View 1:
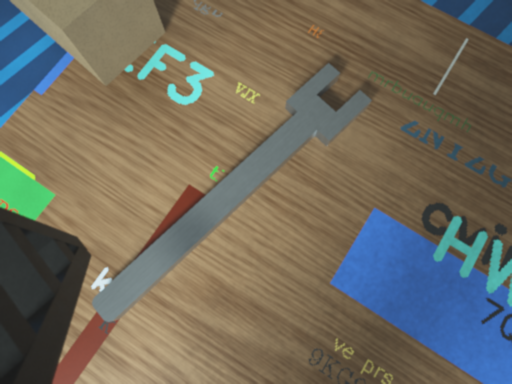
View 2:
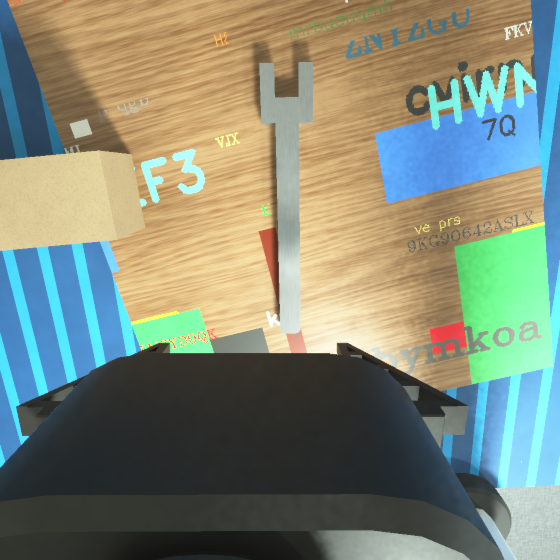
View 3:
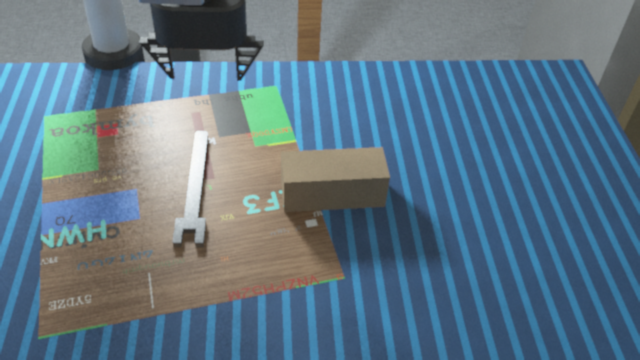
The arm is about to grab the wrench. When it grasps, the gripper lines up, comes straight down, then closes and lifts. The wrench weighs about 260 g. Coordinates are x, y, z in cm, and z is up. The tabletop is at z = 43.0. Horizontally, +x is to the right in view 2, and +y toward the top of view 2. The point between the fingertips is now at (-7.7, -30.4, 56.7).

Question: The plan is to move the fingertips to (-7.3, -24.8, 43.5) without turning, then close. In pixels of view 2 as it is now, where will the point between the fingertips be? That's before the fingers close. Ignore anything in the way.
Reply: (268, 197)

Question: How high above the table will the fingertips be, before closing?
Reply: 0.5 cm

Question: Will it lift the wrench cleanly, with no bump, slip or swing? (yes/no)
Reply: yes
